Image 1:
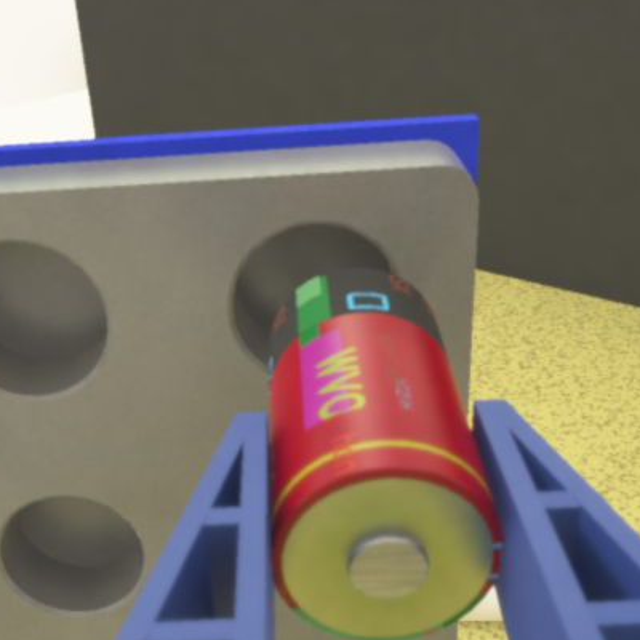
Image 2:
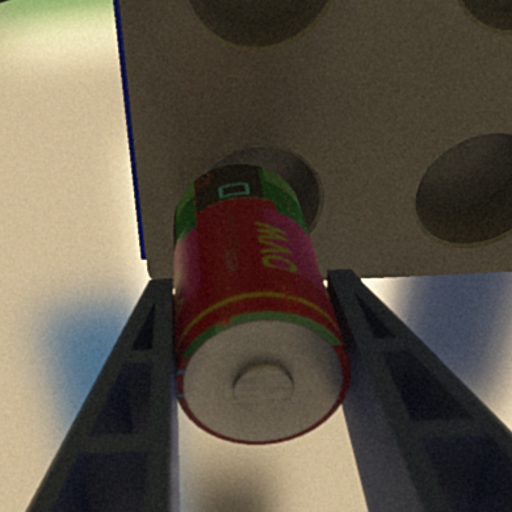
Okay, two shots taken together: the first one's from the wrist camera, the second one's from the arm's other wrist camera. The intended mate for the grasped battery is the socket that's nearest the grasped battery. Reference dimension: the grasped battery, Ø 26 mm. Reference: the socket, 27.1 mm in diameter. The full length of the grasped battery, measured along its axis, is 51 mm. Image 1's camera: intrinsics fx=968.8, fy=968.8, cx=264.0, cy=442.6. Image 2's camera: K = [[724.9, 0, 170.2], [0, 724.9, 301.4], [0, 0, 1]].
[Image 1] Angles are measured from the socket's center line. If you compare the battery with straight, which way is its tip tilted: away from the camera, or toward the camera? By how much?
Toward the camera, 4 degrees

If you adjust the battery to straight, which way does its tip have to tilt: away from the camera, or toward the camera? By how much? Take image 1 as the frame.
Away from the camera, 4 degrees

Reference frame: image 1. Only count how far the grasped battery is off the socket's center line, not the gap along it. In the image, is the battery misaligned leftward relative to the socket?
No

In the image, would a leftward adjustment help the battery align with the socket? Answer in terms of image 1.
Yes

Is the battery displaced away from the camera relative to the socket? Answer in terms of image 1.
Yes

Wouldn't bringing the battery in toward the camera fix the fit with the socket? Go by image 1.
Yes
